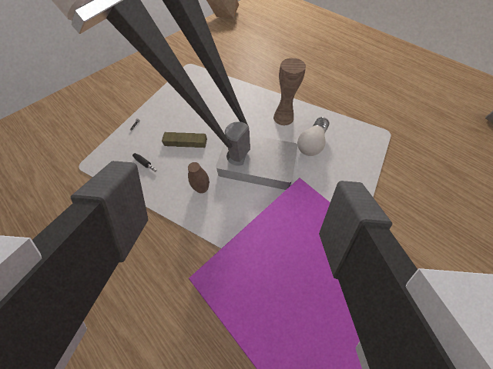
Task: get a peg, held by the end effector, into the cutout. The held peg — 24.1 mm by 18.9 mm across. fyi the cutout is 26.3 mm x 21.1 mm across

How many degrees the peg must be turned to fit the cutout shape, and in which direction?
22° counterclockwise

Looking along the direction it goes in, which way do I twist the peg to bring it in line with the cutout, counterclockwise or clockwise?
Twist it 22° counterclockwise.

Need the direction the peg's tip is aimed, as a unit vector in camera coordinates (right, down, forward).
[0.05, 0.46, 0.88]

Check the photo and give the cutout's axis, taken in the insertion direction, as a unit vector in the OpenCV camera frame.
[0.01, 0.48, 0.88]

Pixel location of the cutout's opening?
(238, 155)

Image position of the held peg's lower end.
(240, 153)

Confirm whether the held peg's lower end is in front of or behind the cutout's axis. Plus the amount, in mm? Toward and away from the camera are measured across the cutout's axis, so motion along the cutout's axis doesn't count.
Behind, 1 mm

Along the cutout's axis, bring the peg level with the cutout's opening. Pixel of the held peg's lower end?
(240, 154)

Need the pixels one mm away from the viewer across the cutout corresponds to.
0.7

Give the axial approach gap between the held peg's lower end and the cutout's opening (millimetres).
3 mm

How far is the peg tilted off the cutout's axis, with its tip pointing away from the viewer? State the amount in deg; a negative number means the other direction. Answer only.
+1
